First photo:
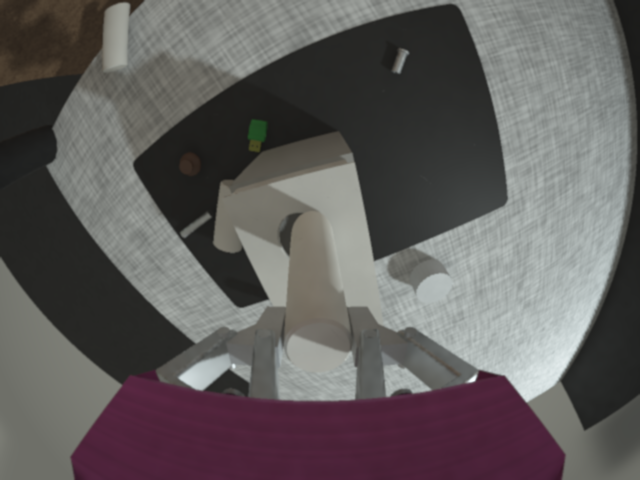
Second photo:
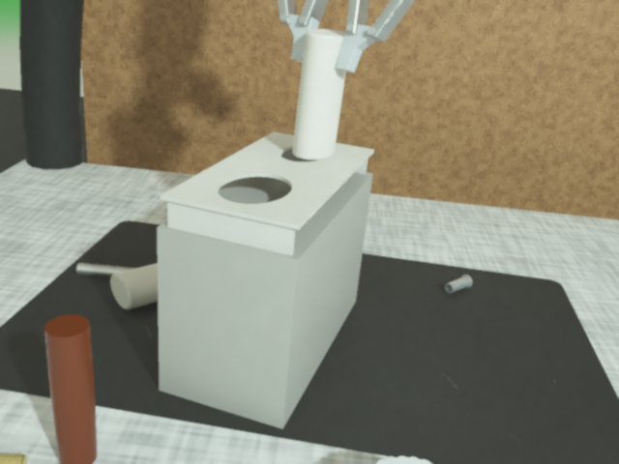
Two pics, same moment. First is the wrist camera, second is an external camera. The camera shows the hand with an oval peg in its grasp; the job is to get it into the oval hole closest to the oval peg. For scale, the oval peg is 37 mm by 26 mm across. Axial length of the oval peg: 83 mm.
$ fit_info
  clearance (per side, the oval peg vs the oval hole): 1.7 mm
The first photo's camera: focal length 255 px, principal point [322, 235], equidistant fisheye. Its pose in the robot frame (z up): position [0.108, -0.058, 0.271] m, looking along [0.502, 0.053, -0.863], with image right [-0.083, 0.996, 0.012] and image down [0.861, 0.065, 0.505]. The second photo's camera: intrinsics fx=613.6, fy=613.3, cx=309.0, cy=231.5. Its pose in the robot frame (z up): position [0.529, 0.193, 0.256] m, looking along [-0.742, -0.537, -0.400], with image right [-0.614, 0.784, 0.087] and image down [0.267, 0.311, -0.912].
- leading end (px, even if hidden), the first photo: [312, 236]
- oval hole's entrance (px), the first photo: [302, 241]
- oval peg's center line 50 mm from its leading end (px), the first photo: [315, 292]
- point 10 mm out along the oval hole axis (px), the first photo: [301, 250]
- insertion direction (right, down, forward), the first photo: [-0.01, -0.50, 0.86]
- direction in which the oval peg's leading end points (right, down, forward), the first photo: [-0.06, -0.51, 0.86]
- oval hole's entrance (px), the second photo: [302, 153]
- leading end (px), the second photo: [313, 153]
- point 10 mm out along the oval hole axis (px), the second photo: [304, 139]
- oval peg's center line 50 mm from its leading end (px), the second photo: [322, 82]
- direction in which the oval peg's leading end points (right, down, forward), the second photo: [-0.12, 0.89, 0.43]
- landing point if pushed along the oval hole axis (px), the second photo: [313, 154]
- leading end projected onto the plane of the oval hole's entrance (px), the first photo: [312, 236]

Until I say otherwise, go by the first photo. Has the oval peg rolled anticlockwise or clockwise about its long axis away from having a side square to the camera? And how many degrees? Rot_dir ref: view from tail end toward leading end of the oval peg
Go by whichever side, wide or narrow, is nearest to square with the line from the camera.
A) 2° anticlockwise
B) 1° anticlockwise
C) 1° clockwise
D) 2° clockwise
D

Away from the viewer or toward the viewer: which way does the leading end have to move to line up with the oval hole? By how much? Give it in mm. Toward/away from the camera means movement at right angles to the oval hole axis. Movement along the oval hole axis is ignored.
away, 4.7 mm

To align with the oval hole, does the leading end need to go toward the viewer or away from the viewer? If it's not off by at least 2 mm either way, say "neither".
away

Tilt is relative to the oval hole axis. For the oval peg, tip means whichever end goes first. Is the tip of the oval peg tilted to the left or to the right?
The tip is tilted to the left.

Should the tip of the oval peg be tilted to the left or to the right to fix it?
The tip should be tilted to the right.

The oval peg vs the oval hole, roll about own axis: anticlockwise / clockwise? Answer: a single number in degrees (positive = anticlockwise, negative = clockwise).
-15

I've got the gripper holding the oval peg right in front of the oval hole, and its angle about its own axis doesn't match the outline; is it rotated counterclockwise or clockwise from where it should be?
It's rotated 15° clockwise from where it should be.

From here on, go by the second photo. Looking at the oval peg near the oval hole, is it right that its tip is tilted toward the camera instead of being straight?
No

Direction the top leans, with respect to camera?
Toward the camera.
